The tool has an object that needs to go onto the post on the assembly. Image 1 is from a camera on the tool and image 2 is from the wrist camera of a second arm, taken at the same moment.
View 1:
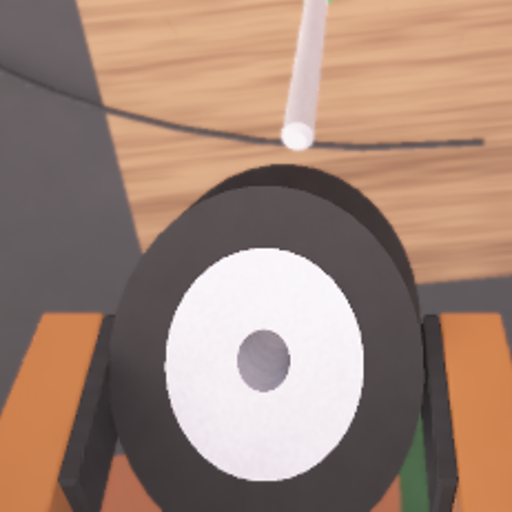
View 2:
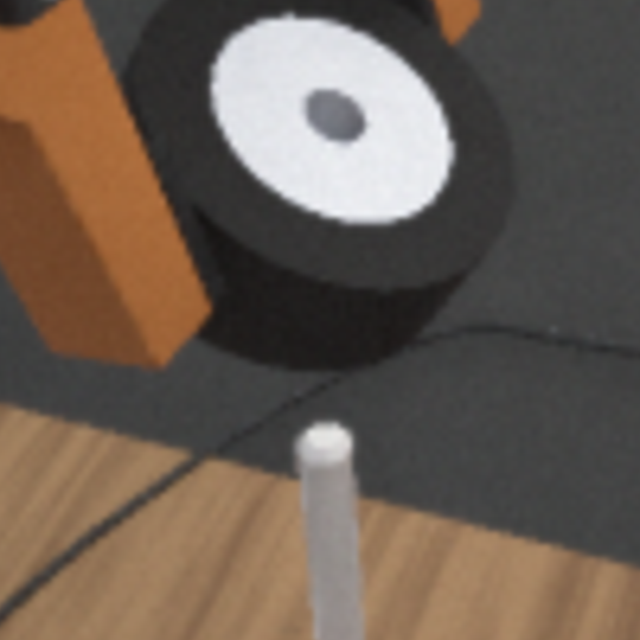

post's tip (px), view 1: (297, 141)
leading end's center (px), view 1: (283, 310)
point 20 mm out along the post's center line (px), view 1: (285, 223)
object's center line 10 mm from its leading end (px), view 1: (271, 341)
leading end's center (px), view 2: (275, 206)
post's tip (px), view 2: (323, 436)
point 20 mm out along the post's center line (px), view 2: (312, 304)
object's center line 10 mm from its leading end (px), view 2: (313, 147)
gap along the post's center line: 33.1 mm
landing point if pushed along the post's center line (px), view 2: (297, 434)
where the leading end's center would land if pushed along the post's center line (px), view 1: (302, 153)
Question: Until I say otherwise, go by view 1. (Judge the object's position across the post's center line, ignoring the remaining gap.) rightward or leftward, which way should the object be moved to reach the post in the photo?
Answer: leftward
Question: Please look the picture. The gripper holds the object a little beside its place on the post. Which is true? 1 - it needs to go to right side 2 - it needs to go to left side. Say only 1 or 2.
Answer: 2
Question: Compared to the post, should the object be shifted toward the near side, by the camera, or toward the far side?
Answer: Toward the near side, 2.6 mm.
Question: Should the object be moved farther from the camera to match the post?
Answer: No
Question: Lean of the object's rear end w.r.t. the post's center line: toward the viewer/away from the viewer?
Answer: toward
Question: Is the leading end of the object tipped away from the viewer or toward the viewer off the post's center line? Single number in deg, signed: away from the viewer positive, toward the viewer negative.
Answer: 29
